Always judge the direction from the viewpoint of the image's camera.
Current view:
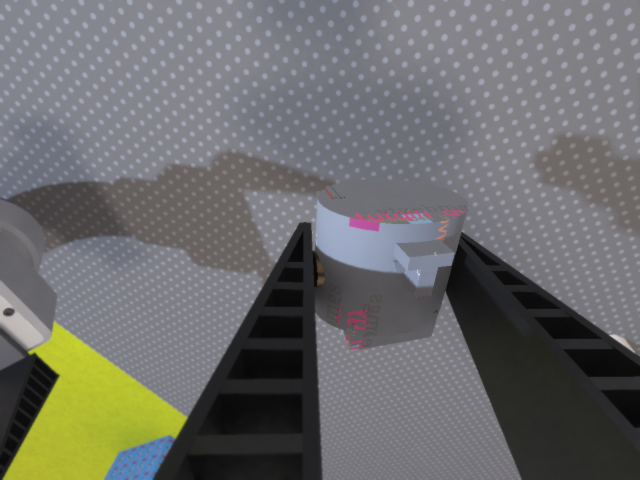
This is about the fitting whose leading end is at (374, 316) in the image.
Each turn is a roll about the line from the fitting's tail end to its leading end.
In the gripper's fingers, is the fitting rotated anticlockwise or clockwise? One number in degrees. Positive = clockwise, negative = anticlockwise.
-13
